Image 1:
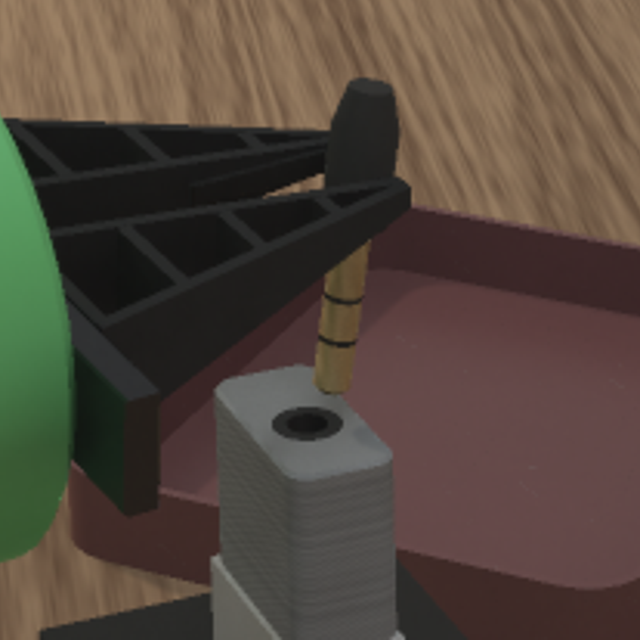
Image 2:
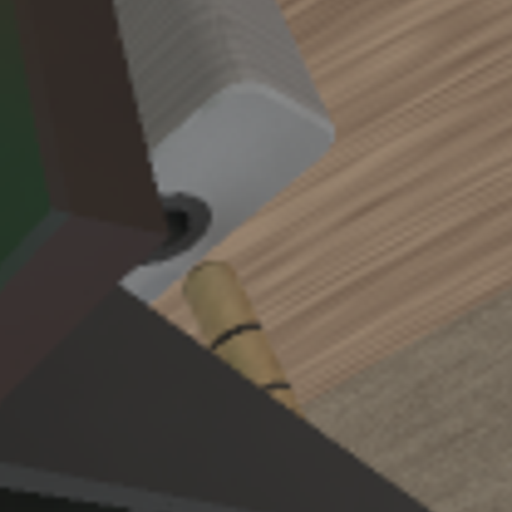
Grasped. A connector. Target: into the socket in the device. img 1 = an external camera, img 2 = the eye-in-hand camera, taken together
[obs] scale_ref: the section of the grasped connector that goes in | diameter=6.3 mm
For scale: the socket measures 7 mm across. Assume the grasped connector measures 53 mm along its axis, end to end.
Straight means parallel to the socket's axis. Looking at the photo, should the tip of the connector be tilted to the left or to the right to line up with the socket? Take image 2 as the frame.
To the right.
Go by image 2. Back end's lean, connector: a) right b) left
a
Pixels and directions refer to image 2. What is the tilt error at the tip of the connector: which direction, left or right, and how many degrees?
Left, 4°
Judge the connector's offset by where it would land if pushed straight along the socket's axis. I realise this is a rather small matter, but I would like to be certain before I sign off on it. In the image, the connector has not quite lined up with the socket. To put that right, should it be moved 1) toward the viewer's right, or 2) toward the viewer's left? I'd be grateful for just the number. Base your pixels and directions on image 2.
2
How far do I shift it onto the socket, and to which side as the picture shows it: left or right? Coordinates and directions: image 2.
2.9 mm to the left
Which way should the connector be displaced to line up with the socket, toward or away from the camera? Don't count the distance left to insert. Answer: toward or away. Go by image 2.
toward
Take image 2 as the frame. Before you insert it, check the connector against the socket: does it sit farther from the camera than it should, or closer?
Farther
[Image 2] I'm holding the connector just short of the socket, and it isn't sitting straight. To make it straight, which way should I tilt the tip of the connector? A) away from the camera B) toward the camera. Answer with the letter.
A
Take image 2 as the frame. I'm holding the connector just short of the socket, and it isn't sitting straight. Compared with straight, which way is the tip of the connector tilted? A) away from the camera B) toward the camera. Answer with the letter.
B
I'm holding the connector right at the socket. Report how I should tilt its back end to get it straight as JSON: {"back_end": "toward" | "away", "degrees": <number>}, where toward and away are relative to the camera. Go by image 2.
{"back_end": "toward", "degrees": 8}
